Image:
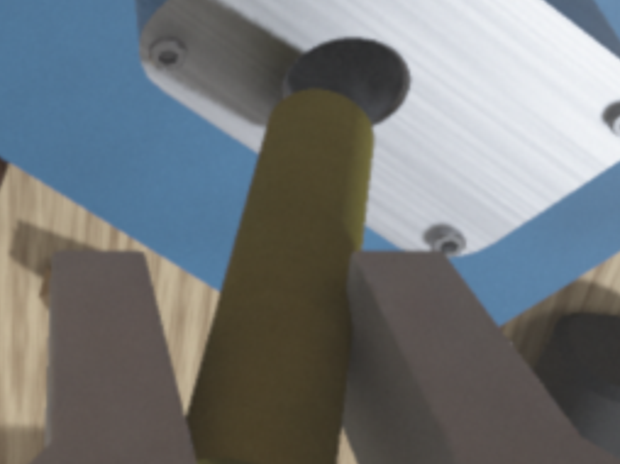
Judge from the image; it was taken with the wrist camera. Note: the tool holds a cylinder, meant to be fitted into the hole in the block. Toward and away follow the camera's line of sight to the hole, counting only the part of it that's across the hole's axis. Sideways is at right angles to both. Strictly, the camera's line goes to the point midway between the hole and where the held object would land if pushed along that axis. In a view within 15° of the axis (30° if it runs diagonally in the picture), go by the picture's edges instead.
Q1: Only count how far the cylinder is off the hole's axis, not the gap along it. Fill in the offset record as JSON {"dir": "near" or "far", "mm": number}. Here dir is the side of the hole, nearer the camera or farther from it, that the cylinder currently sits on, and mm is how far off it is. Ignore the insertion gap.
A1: {"dir": "far", "mm": 3}
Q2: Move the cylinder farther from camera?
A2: No
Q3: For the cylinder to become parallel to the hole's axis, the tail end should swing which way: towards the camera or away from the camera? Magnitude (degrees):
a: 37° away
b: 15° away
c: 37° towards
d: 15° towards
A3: b
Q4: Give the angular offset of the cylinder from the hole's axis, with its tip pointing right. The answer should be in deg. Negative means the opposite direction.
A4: 12
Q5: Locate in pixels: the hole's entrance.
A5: [346, 86]
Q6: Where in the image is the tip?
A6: [319, 135]
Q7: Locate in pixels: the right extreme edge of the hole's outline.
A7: [404, 72]
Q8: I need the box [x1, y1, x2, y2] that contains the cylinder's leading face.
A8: [266, 89, 374, 180]
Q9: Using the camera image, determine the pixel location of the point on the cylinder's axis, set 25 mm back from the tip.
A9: [298, 244]
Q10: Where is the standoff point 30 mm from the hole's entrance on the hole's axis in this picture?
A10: [399, 256]
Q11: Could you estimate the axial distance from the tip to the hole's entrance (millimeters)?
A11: 5
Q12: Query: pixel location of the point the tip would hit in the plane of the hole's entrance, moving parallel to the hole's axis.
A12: [312, 110]
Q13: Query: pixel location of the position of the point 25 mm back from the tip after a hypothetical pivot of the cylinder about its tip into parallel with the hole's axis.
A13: [359, 282]
